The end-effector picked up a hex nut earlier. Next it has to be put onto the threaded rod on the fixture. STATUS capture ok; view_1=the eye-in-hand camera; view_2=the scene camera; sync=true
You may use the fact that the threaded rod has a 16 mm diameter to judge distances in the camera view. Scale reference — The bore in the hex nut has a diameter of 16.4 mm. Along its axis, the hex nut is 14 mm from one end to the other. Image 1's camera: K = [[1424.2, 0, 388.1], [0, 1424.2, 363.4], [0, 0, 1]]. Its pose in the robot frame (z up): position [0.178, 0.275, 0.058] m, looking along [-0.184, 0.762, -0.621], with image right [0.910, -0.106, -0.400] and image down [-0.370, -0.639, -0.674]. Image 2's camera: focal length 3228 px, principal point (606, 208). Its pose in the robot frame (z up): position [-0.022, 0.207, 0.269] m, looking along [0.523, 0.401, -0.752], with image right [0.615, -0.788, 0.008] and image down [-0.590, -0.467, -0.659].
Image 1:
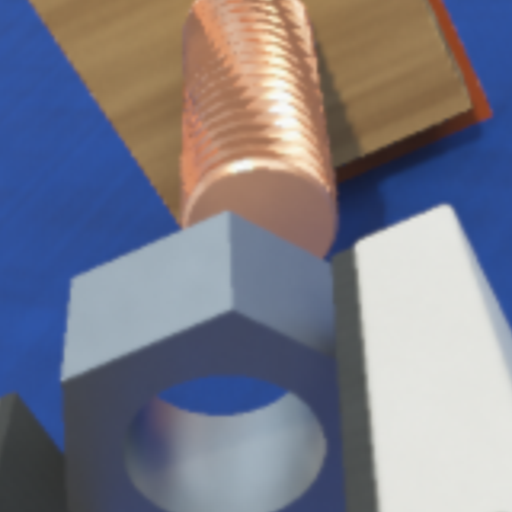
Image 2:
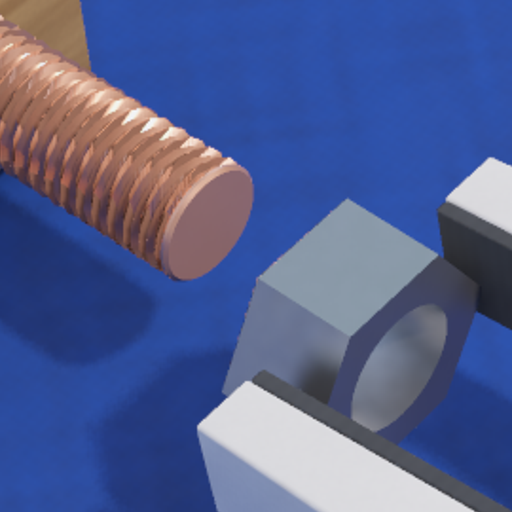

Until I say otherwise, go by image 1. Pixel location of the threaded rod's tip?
(260, 229)
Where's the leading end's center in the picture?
(222, 347)
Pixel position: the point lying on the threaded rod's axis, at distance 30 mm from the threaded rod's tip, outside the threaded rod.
(274, 433)
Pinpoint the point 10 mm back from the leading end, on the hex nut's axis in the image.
(223, 422)
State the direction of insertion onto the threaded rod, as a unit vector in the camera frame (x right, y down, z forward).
[-0.11, -0.64, 0.76]
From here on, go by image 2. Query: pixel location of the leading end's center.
(308, 310)
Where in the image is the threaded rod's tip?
(211, 225)
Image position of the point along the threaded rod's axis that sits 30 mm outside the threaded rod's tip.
(407, 350)
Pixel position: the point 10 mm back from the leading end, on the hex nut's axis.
(375, 353)
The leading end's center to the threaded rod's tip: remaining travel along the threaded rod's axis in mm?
18.5 mm
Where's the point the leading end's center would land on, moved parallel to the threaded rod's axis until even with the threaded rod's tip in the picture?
(188, 233)
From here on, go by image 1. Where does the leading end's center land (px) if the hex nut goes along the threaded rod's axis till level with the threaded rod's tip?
(218, 229)
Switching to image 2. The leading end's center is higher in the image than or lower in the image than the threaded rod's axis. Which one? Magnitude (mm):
2.2 mm lower
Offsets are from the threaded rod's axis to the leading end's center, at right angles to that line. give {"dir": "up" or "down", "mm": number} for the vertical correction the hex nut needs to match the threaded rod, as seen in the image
{"dir": "up", "mm": 2.2}
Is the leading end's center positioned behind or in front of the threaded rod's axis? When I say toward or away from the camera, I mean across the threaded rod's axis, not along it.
In front
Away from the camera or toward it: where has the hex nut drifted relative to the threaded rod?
Toward it
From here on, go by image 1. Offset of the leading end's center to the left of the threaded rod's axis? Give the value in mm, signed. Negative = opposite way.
+4.1
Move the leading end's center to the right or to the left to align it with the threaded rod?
Right
